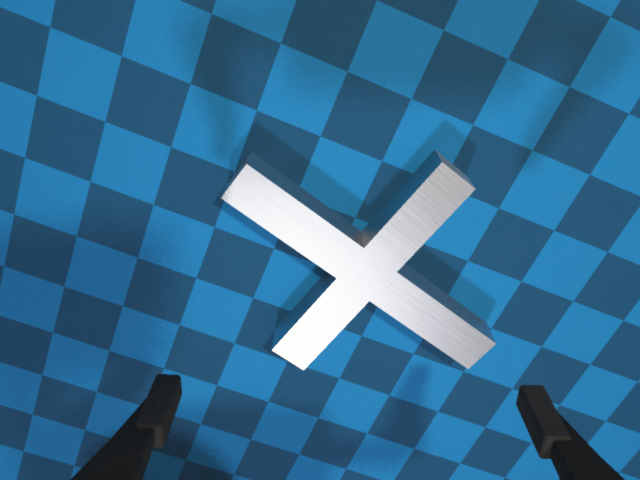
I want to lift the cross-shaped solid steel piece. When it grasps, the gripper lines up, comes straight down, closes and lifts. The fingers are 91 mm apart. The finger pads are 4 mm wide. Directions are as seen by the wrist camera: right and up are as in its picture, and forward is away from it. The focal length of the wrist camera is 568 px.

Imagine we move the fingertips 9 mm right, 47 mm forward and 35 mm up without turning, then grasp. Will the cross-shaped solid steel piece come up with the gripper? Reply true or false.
true

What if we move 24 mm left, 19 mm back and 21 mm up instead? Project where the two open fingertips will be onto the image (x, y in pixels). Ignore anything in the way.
(60, 315) and (443, 326)

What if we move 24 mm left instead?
(93, 384) and (428, 394)

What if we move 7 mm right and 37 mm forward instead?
(228, 356) and (499, 364)
